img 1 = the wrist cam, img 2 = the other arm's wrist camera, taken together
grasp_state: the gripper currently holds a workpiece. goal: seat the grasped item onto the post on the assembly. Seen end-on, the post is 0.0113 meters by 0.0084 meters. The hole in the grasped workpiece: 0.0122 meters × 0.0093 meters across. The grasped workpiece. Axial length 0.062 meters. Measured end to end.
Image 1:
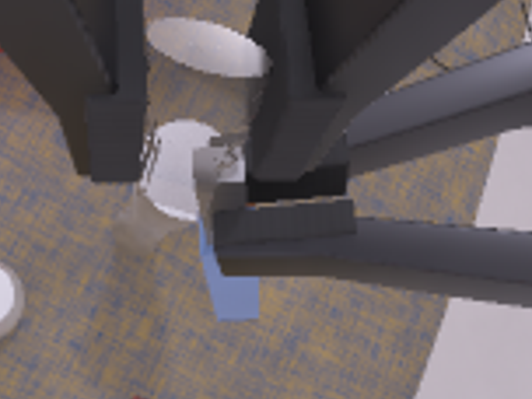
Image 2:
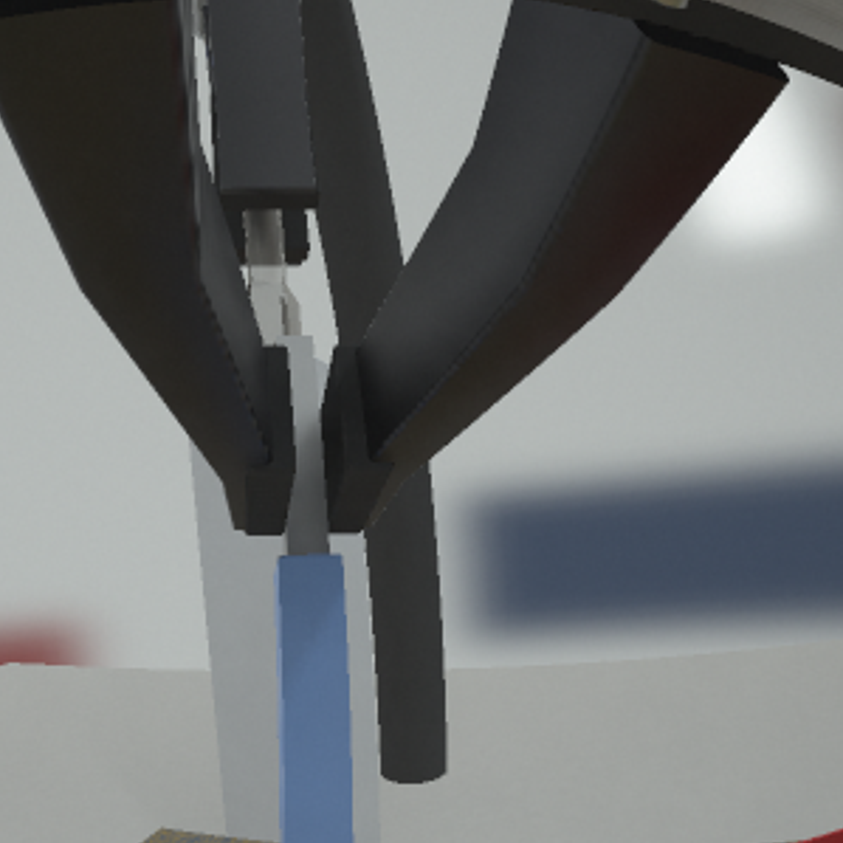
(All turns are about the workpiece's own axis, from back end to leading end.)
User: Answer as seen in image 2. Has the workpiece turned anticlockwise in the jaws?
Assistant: Yes
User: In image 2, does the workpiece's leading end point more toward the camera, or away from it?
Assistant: Toward
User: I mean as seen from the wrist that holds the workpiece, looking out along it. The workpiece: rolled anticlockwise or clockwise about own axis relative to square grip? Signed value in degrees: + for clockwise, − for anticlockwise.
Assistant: 20
